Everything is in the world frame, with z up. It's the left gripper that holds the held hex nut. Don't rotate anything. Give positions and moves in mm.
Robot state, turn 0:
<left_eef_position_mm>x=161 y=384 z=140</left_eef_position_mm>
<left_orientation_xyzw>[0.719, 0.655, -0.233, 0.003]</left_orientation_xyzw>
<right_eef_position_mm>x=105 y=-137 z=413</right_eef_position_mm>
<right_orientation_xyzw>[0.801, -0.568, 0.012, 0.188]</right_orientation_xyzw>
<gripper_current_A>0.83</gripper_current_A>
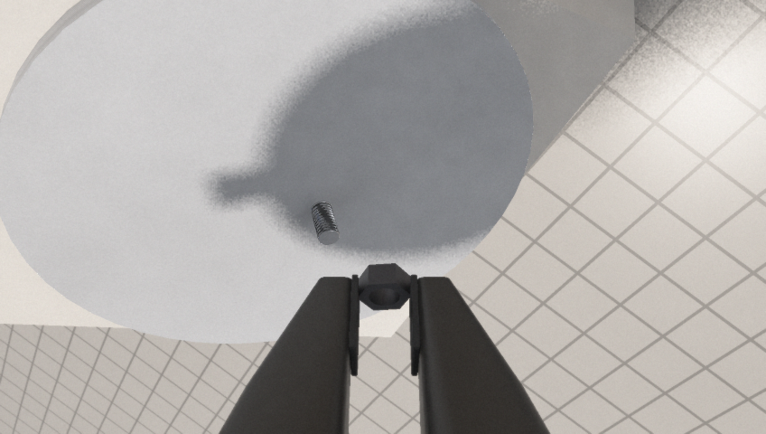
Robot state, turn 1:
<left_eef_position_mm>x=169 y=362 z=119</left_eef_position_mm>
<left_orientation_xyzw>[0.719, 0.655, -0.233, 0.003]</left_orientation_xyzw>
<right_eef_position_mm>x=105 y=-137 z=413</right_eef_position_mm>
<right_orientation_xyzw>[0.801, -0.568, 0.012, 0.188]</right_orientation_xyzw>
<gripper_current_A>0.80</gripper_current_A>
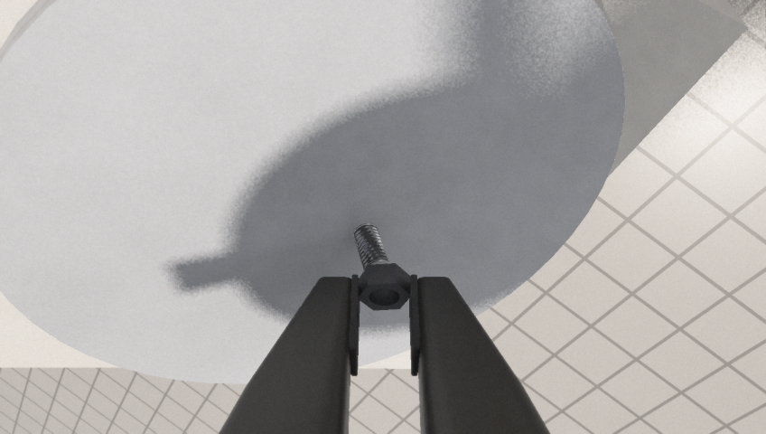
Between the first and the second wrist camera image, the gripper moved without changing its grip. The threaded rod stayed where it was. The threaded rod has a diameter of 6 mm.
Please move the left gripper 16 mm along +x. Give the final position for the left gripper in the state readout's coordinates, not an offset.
x=185 y=362 z=119
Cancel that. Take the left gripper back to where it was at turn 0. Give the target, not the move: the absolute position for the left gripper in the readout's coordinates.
x=161 y=384 z=140
